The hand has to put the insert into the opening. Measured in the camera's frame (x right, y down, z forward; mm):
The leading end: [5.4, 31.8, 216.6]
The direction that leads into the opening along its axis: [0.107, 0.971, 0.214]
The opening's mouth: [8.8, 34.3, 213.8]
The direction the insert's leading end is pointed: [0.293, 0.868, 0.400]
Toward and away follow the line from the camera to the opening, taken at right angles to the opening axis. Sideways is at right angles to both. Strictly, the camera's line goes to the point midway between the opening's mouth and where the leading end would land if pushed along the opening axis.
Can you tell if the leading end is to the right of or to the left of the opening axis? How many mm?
left, 3.1 mm
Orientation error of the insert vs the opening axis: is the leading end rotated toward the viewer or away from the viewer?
away
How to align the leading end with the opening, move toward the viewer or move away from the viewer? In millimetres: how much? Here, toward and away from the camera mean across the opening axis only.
toward, 3.3 mm
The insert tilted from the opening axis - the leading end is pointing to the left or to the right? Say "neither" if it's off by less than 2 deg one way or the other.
right
